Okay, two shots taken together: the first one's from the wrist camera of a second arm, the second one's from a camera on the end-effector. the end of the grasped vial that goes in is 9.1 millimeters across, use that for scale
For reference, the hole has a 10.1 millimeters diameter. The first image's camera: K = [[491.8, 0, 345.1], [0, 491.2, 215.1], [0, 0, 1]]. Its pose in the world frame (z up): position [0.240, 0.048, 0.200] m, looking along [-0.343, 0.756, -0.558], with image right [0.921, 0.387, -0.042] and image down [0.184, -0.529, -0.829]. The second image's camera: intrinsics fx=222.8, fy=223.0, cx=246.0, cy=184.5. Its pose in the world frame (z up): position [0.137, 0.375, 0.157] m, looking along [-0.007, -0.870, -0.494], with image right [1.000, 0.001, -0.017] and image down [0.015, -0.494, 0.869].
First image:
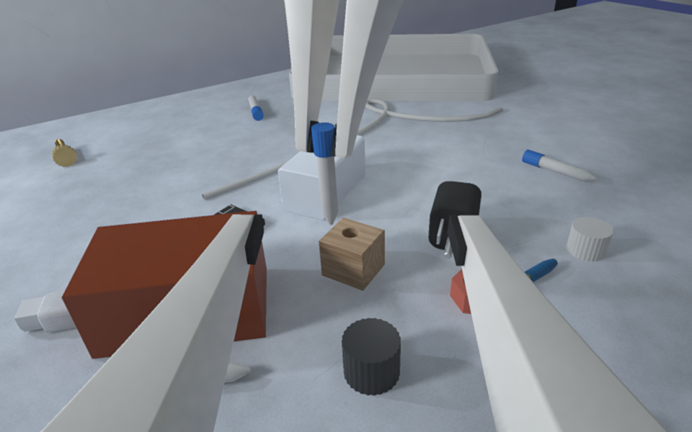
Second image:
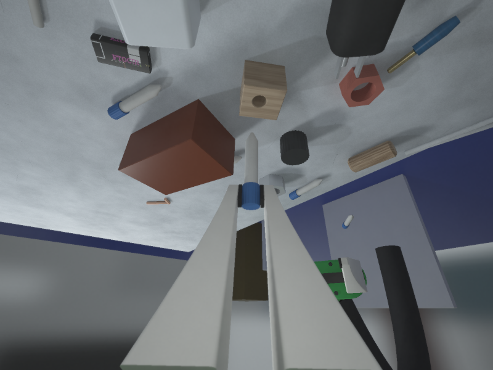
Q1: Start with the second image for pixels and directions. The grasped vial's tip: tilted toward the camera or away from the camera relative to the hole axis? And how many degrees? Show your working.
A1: If it were straight, the grasped vial would be seen about 47° from end-on
It's seen about 48° from end-on
Its rear end leans 48 - 47 = 1° away from the camera, so its tip points toward the camera
So: 1° toward

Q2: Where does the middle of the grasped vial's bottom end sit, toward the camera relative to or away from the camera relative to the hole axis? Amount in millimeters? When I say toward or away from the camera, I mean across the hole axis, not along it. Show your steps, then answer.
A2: The second image: tip at [252, 133], hole at [259, 101]
The first image: tip at [331, 223], hole at [350, 232]
Let g be the gap along the axis, d the offset away from the second image's camera, and s the offset to the right in the second image
s ≈ -5.5 mm
In the second image it looks 21.6 mm out along the axis: 0.64 g + 0.77 d + 0.02 s = 21.6
In the first image it looks 5.2 mm out along the axis: 0.81 g - 0.55 d - 0.21 s = 5.2
Solving: g = 15.4 mm, d = 15.4 mm
So: 15.4 mm away

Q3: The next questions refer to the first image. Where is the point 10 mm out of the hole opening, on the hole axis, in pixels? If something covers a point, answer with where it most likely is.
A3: [350, 218]

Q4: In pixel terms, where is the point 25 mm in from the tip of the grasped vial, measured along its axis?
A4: [327, 185]

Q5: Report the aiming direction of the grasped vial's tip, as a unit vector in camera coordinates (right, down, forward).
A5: [0.05, 0.83, 0.56]

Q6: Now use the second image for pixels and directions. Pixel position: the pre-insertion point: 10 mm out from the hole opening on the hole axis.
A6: [259, 111]

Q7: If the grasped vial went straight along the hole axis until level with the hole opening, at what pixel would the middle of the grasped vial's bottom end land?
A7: [252, 118]

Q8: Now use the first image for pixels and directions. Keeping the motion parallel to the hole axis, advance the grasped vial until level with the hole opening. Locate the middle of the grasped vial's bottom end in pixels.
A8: [332, 245]
